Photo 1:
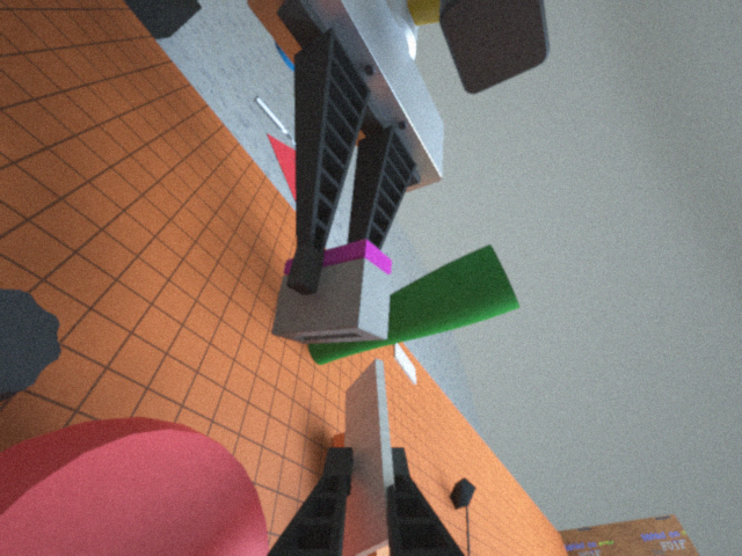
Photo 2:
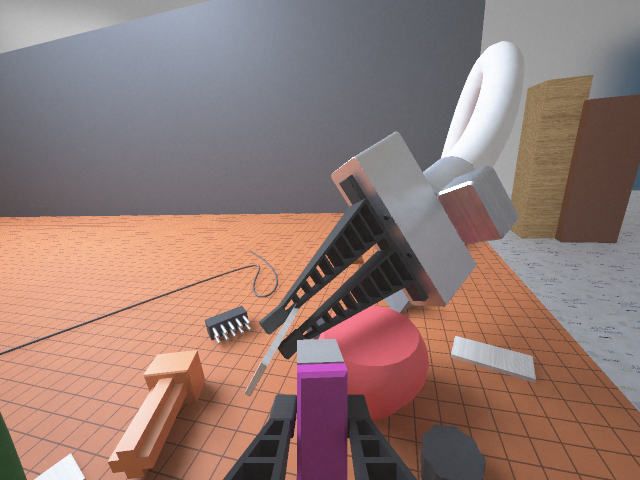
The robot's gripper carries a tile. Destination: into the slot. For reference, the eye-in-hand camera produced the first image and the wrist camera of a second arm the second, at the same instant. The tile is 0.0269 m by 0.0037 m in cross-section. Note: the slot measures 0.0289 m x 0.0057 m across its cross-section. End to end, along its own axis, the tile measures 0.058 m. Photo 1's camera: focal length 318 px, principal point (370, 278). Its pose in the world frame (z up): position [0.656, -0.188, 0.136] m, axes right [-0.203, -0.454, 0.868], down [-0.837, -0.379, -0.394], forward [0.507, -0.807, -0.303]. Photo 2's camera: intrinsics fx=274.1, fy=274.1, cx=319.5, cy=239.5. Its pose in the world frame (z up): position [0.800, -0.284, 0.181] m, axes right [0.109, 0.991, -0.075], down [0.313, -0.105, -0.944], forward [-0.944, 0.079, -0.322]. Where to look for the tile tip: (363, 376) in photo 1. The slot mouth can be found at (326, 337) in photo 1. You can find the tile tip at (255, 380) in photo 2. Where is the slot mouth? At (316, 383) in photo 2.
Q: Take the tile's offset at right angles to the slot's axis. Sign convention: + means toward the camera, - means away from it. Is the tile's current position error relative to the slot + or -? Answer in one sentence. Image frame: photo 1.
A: The error is -.
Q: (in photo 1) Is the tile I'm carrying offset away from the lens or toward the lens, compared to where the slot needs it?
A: It's offset away from the lens.
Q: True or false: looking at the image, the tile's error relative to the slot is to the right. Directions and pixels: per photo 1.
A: True
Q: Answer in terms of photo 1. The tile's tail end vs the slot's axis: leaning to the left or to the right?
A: right
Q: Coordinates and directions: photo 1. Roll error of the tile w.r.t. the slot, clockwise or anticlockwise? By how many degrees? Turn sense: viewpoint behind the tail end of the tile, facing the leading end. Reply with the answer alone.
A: anticlockwise, 28 degrees
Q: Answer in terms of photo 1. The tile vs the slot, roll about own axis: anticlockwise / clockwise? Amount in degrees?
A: anticlockwise, 28 degrees
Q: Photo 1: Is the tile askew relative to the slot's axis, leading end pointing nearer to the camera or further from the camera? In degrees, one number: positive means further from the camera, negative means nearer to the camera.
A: 29
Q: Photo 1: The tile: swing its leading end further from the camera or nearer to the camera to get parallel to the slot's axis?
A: nearer
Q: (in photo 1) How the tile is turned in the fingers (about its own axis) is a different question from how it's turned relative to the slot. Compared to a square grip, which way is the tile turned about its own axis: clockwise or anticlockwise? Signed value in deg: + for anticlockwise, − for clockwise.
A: -29
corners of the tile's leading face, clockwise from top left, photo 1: (375, 357), (383, 360), (352, 392), (345, 390)
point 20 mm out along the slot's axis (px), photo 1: (319, 394)
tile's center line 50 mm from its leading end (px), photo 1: (367, 517)
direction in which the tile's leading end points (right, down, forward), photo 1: [-0.05, -0.63, 0.77]
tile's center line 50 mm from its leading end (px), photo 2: (291, 318)
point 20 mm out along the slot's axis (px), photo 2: (313, 363)
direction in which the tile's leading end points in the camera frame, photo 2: [-0.26, 0.35, -0.90]
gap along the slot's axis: 10.3 mm
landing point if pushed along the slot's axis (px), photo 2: (251, 392)
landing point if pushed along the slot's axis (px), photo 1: (365, 352)
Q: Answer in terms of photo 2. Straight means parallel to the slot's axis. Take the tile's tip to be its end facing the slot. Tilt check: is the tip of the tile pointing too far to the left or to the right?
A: left
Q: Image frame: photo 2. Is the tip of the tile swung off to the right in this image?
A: No.
